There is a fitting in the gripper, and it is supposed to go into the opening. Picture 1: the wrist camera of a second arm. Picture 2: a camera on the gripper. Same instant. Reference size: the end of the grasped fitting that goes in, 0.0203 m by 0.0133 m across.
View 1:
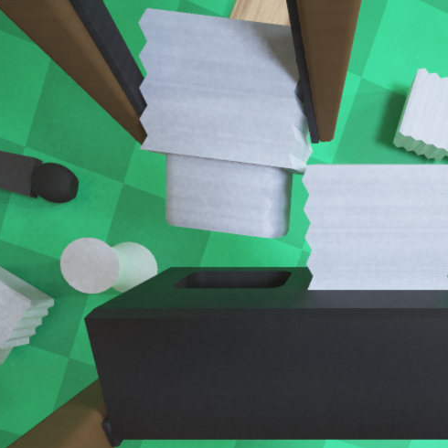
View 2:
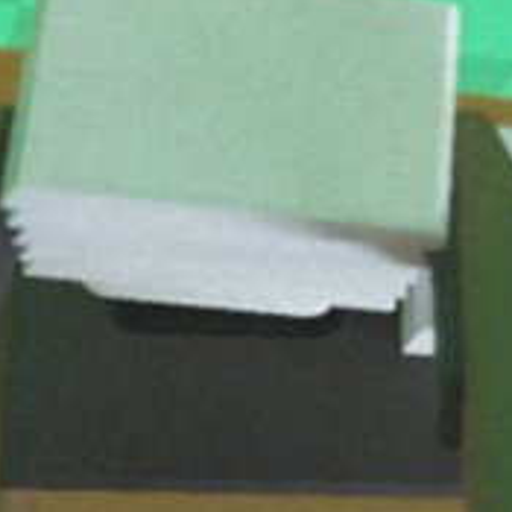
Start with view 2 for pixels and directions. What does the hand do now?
Tilt the fitting's rear end 7 deg to the left and 6 deg toward the bottom of the picture, pivoting on its tip. Turn it 3 deg anticlockwise, as seen from its rear end. Shift the fitting 1 mm toward the bottom of the picture. Then guide it straight in.
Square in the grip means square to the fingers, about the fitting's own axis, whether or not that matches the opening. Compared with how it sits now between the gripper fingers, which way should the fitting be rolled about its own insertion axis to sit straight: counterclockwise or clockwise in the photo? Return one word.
counterclockwise
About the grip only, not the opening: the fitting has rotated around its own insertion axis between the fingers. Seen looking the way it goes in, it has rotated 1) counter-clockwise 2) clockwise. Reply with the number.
2
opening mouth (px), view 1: (235, 278)
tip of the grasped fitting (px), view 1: (230, 230)
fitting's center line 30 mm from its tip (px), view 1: (237, 51)
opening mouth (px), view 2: (226, 255)
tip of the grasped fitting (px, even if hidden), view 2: (215, 224)
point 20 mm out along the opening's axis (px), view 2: (205, 220)
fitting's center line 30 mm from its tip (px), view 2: (240, 104)
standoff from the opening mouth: 9 mm
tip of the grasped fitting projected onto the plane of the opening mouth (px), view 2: (223, 240)
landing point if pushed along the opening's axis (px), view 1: (235, 277)
